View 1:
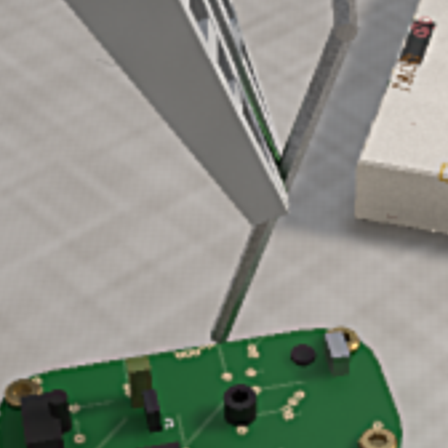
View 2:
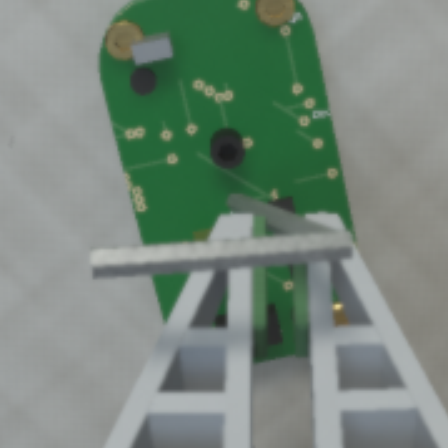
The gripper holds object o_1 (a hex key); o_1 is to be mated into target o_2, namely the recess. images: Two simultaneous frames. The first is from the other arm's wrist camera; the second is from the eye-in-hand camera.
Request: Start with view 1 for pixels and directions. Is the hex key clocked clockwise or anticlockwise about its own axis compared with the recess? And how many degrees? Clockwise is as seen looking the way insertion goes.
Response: Can't tell exactly from this view: probably between 30.0° clockwise and 3.0° anticlockwise. A closer look or another angle would help.
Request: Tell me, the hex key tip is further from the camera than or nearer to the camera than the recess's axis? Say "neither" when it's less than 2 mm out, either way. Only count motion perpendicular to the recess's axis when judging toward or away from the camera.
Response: neither
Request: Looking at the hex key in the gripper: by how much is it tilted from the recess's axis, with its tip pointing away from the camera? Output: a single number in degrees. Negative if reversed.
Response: 6.8
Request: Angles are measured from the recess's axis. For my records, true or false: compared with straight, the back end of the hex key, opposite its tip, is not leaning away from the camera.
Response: True
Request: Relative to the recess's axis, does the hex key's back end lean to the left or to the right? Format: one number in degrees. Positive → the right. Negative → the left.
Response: 16.3
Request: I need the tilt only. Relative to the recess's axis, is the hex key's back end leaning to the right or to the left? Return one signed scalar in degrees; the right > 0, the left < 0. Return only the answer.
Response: 16.3
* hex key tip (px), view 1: [218, 337]
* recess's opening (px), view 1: [239, 396]
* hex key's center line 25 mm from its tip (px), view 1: [260, 234]
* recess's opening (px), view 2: [227, 152]
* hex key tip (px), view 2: [235, 202]
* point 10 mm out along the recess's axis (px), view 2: [230, 173]
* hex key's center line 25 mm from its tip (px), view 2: [263, 214]
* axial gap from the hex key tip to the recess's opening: 15 mm
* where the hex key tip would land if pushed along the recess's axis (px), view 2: [231, 170]
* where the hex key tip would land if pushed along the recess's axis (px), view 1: [221, 399]
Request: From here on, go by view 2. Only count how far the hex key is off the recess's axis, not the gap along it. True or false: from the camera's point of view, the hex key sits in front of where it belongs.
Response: False
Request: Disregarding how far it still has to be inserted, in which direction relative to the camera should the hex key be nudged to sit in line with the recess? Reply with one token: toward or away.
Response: toward
